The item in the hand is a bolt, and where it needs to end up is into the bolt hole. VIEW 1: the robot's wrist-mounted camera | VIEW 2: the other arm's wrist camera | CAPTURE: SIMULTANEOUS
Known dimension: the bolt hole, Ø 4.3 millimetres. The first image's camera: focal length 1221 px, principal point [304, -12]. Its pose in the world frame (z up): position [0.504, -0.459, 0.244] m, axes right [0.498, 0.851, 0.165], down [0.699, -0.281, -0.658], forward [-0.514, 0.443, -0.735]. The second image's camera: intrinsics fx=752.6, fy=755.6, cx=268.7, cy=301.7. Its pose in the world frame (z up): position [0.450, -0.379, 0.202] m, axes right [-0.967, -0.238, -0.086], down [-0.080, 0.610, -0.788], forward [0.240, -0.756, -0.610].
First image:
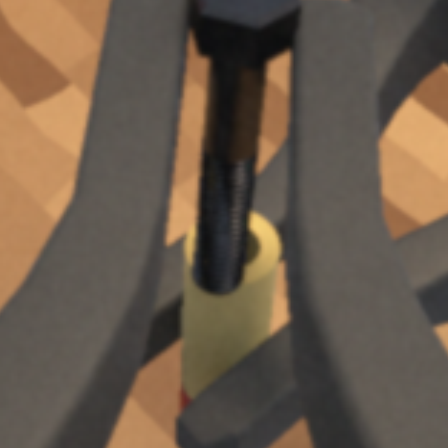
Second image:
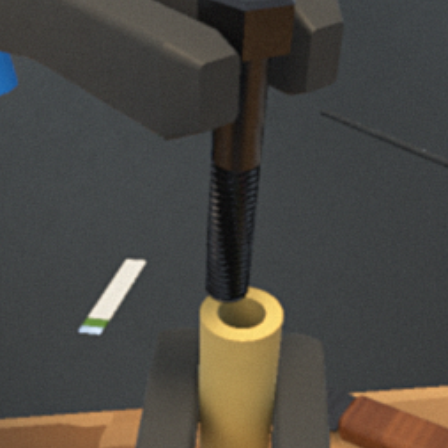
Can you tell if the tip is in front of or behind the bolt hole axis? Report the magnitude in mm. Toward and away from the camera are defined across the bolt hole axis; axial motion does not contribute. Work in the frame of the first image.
In front, 3.0 mm
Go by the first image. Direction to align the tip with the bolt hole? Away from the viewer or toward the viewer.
Away
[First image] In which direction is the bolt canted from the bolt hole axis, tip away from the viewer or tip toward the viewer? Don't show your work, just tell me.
Toward
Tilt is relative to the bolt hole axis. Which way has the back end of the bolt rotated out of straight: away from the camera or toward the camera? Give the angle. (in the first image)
Away from the camera, 3°
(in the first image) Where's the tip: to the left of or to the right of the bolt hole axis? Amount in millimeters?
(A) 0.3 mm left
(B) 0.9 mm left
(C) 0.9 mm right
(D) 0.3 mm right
B
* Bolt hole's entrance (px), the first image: [232, 245]
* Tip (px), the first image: [218, 275]
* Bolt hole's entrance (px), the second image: [241, 312]
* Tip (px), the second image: [226, 289]
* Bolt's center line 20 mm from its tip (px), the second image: [241, 80]
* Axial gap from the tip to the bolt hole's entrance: 0.3 mm
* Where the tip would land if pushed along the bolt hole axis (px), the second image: [226, 291]
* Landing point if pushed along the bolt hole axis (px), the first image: [217, 277]
